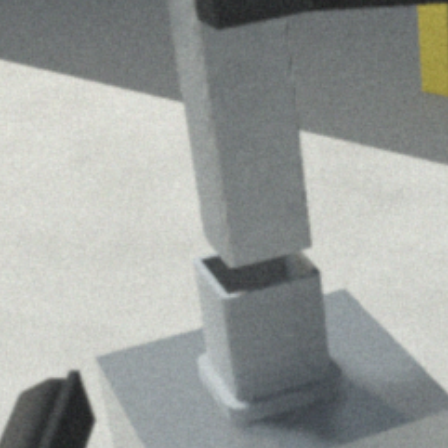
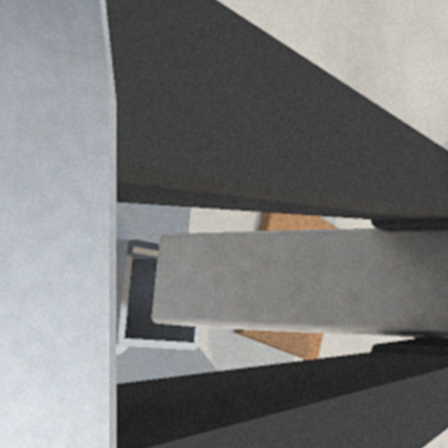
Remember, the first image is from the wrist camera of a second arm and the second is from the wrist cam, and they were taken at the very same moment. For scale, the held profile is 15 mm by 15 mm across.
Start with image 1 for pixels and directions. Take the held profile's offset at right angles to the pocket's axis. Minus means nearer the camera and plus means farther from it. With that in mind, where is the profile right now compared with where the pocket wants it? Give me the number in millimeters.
-2.5 mm

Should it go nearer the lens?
No
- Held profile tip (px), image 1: [257, 241]
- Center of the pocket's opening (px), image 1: [256, 265]
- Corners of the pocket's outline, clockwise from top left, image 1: [199, 259], [281, 239], [313, 272], [227, 294]
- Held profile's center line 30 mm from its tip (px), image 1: [235, 76]
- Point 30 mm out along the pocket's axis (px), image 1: [235, 105]
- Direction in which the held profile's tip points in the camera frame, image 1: [0.02, 0.88, 0.47]
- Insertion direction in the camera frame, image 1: [0.02, 0.88, 0.47]
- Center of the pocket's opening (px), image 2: [165, 296]
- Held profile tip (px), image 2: [190, 282]
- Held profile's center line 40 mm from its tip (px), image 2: [382, 284]
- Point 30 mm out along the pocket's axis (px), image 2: [297, 299]
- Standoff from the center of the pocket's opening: 5.9 mm
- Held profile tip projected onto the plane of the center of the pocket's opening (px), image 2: [166, 281]
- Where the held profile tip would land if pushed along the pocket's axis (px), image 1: [261, 271]
